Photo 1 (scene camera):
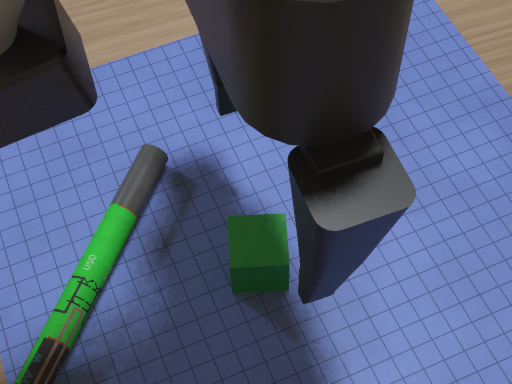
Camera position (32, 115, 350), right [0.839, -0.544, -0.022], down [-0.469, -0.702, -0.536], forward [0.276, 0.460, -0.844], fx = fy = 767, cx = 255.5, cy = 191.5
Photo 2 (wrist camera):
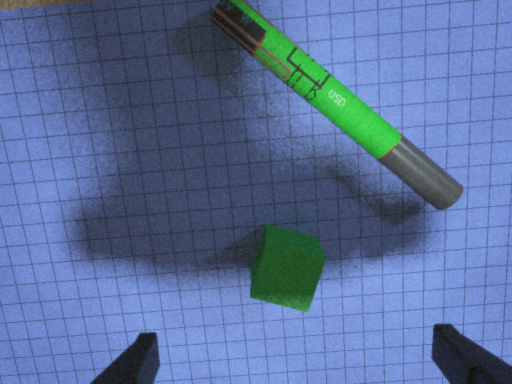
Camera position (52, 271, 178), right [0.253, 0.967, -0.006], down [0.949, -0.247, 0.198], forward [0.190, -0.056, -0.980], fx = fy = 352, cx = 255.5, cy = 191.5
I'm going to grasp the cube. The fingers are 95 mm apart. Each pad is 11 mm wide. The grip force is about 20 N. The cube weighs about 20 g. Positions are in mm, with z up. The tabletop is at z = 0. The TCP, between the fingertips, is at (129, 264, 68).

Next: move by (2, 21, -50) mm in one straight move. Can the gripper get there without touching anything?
Yes
